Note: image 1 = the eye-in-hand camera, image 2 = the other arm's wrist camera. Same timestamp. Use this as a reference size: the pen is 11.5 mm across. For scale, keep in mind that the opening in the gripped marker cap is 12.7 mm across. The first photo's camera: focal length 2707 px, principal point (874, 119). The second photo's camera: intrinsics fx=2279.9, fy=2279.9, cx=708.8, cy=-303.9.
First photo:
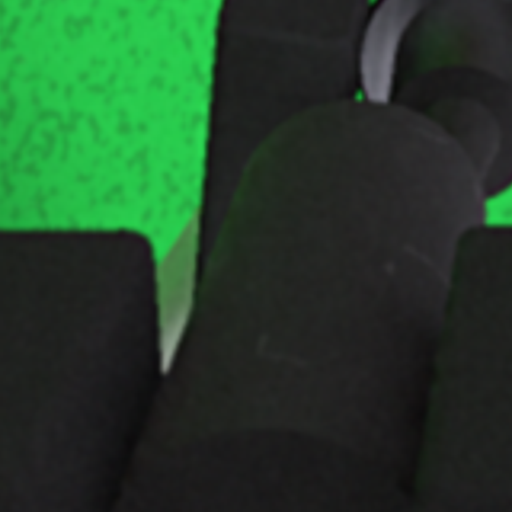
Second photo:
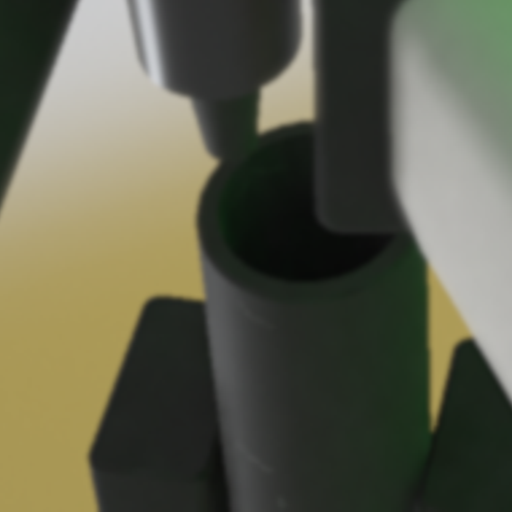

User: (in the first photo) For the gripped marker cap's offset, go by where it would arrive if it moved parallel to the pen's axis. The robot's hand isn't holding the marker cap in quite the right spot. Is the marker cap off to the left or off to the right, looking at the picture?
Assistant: It's off to the left.
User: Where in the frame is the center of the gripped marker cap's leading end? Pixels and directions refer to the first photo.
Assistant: (362, 214)
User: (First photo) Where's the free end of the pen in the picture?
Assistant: (449, 188)
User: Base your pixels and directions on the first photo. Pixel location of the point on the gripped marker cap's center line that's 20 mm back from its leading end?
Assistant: (328, 344)
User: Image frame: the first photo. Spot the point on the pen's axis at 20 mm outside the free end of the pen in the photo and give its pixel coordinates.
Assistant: (426, 309)
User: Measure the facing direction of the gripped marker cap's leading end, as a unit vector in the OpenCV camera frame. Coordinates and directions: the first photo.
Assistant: [-0.08, -0.33, 0.94]
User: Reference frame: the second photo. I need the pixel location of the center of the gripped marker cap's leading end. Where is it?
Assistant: (312, 205)
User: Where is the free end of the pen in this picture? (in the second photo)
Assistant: (230, 141)
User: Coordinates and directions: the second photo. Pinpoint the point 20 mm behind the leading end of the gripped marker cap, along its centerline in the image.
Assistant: (324, 376)
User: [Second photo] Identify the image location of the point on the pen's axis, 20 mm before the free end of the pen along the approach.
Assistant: (249, 322)
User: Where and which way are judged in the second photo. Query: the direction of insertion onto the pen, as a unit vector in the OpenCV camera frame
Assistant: [0.07, -0.77, -0.64]
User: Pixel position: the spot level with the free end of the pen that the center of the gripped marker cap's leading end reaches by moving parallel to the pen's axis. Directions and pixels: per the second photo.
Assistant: (307, 140)
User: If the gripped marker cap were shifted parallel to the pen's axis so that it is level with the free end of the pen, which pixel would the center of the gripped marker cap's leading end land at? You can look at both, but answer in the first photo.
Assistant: (372, 176)
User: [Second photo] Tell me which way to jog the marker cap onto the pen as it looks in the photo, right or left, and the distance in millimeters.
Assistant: Left, 5 millimeters
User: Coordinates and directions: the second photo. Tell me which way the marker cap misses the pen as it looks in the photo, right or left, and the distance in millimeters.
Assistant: Right, 5 millimeters
